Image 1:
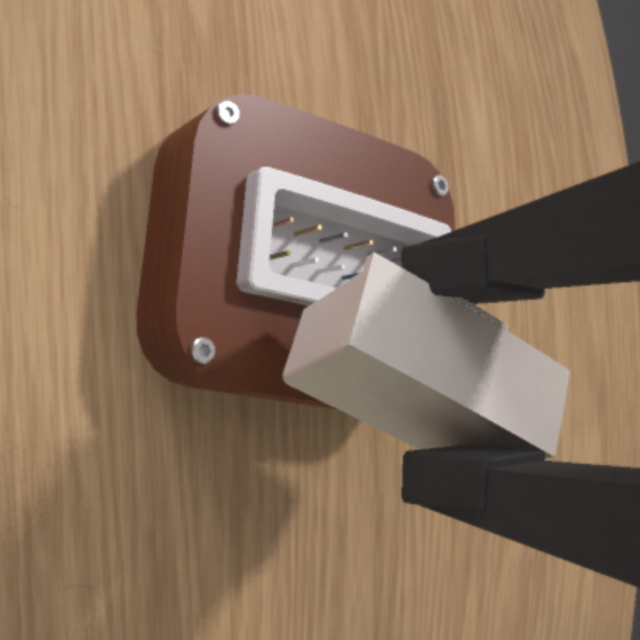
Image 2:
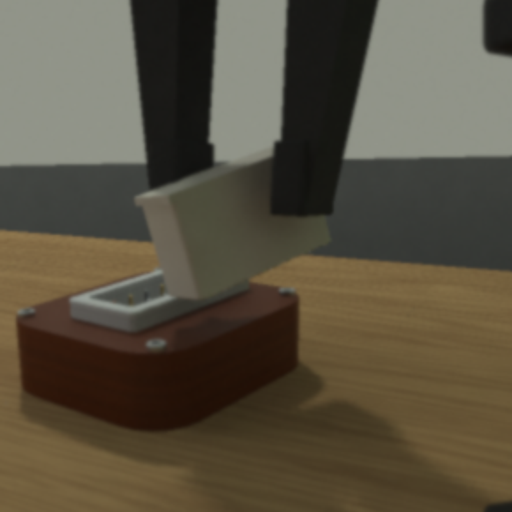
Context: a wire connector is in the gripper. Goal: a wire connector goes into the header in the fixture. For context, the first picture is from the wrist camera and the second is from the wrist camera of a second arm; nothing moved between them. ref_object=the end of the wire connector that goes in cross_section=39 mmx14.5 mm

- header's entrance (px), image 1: x=362, y=253
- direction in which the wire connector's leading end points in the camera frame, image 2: [0.29, 0.93, 0.21]
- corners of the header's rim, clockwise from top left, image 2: x=86, y=297, x=188, y=264, x=233, y=271, x=132, y=307
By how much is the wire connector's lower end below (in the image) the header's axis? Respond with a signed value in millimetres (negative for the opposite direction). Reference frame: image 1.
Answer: 24.6
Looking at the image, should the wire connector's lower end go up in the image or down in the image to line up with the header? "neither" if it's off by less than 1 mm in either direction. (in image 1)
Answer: up
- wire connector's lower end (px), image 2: x=251, y=268
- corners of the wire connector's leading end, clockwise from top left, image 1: x=304, y=305, x=477, y=398, x=460, y=471, x=279, y=381
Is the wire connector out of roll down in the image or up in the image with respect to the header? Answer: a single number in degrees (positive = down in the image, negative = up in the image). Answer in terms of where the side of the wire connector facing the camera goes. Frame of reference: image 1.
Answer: -18
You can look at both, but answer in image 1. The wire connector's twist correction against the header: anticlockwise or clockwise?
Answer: The twist correction is anticlockwise.
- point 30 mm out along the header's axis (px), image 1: x=481, y=228
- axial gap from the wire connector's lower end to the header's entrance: 6.6 mm
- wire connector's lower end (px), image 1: x=386, y=390
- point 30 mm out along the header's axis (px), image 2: x=158, y=164
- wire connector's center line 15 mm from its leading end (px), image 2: x=234, y=207
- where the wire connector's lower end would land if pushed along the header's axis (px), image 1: x=363, y=389
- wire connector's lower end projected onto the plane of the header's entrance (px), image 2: x=251, y=295
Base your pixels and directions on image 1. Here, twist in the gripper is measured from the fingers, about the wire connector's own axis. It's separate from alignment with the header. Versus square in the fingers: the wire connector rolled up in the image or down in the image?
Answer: up
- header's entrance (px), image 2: x=163, y=284
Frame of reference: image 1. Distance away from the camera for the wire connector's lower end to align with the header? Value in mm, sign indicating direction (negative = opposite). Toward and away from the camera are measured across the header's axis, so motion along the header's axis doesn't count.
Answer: 3.0
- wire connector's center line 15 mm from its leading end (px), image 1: x=436, y=371
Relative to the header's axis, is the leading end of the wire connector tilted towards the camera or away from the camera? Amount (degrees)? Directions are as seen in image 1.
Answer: 6° away
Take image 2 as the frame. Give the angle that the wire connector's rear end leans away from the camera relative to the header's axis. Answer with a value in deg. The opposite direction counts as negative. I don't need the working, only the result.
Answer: 0
